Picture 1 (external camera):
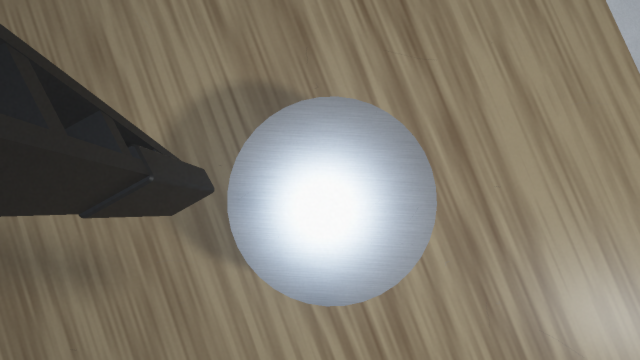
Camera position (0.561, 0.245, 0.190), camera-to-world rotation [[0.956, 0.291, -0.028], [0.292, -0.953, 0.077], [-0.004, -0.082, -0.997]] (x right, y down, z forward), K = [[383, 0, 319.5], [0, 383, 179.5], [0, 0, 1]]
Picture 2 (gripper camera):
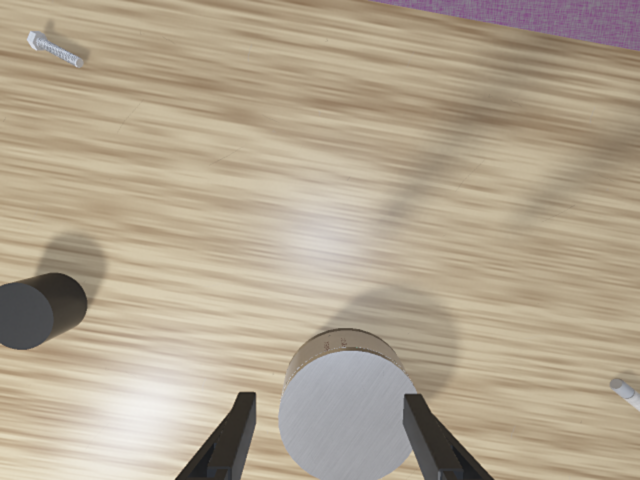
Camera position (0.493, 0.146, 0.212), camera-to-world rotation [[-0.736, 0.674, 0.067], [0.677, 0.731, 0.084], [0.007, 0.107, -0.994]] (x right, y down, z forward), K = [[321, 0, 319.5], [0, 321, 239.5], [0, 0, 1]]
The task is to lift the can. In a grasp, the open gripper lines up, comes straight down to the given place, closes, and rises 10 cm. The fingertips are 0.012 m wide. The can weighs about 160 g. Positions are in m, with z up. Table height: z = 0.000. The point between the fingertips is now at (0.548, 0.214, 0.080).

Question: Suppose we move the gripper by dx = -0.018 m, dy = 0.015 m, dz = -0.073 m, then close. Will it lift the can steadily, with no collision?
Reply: No

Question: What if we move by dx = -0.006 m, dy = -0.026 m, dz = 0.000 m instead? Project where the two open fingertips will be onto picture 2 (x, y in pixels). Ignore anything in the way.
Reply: (223, 356) and (372, 358)

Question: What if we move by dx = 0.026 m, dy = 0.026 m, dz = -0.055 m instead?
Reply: (272, 407) and (376, 408)

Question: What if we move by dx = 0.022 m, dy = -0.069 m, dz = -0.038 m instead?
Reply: (151, 301) and (270, 303)

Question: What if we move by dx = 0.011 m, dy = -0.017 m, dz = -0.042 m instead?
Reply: (235, 353) and (348, 354)

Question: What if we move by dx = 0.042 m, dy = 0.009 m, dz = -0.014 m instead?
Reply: (213, 456) and (343, 457)

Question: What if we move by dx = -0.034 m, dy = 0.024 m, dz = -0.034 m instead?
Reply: (345, 359) and (463, 360)
